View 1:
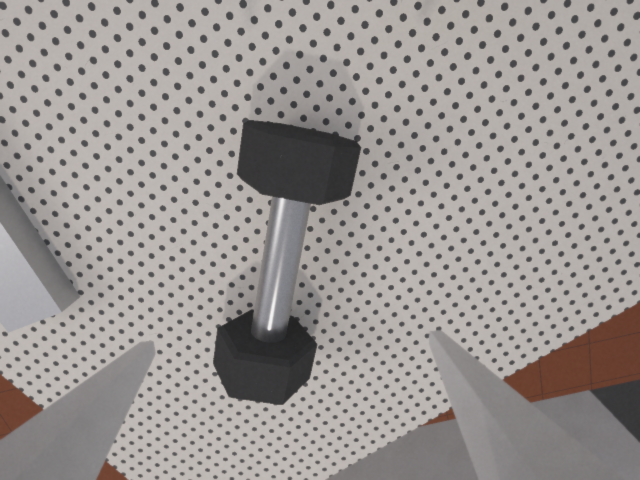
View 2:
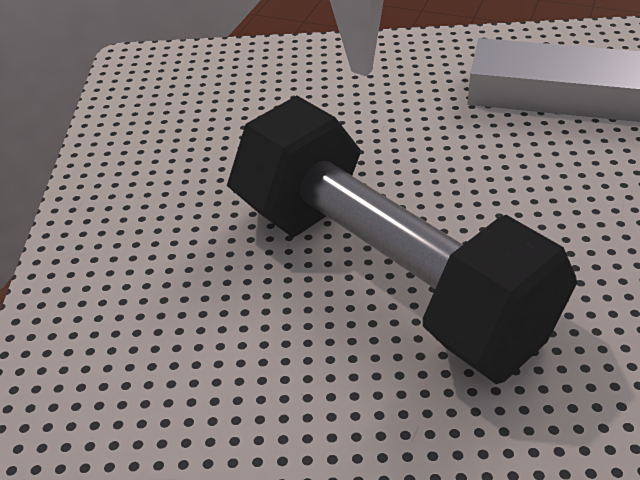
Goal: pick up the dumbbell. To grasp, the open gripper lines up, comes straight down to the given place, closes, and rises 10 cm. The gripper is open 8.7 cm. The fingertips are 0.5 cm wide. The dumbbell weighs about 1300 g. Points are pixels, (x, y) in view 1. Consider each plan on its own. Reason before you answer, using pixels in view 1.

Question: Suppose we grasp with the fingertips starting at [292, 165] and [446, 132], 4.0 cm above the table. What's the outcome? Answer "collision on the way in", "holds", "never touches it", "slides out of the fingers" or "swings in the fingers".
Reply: Way in: a finger hits the dumbbell at [291, 175].
Answer: collision on the way in

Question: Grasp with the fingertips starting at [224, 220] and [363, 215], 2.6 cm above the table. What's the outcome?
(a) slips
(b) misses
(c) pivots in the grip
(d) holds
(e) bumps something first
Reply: Way in: clear.
The fingers overlap it by 1.6 cm from their tips.
Width at the pads: 2.6 cm
Once gripped, the pads press on it about 15° from head-on.
Weight: about 1300 g
Center of mass: [280, 265], 3.0 cm horizontally from the middle of where it's gripped
That's more twist than the pads can resist.
Answer: c

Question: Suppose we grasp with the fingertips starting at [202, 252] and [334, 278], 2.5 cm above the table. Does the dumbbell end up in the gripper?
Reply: Way in: clear.
The fingers overlap it by 1.7 cm from their tips.
Width at the pads: 2.3 cm
Once gripped, the pads press on it head-on.
Weight: about 1300 g
Center of mass: [280, 265], 0.4 cm horizontally from the middle of where it's gripped
The pads can hold that.
Answer: Yes.
